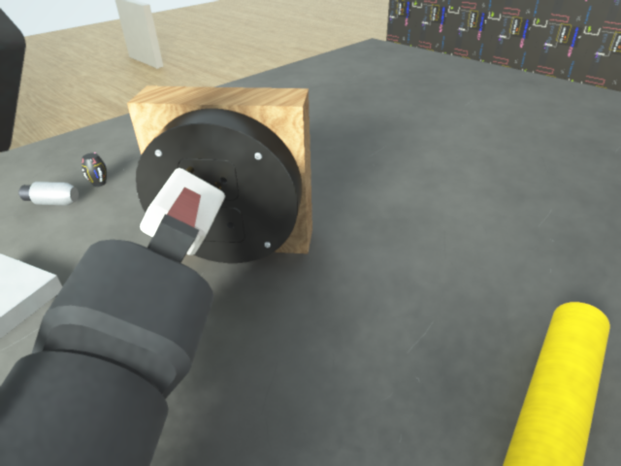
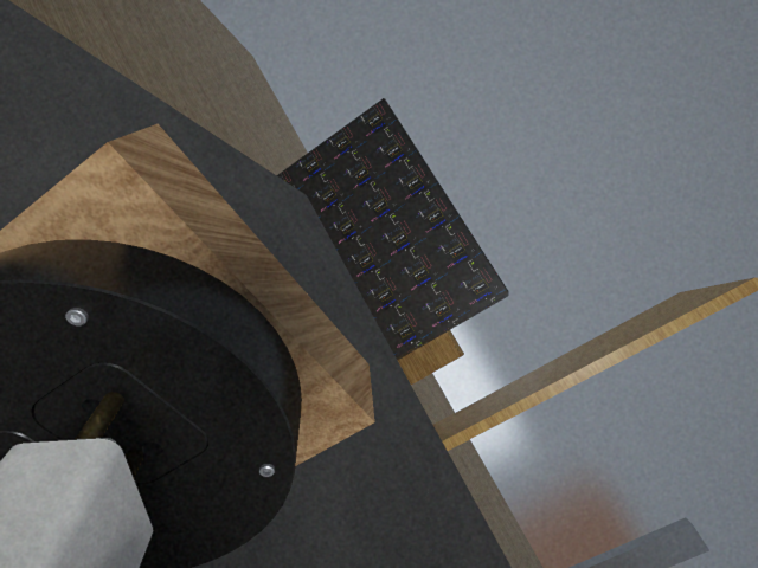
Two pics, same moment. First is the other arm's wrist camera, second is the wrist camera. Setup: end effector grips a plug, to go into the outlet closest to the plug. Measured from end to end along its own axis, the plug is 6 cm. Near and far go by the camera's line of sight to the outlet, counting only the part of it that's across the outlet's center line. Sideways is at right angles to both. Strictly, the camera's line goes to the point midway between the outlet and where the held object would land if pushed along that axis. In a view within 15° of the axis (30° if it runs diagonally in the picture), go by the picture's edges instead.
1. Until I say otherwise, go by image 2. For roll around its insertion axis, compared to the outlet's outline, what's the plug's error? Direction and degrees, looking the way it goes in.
Clockwise 33°
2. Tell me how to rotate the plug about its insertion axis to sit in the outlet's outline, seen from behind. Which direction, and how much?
Counterclockwise, 33 degrees
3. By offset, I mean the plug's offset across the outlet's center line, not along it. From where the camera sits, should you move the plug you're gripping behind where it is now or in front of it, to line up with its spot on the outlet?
Behind
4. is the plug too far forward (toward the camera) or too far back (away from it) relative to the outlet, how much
too far forward, 3.9 mm
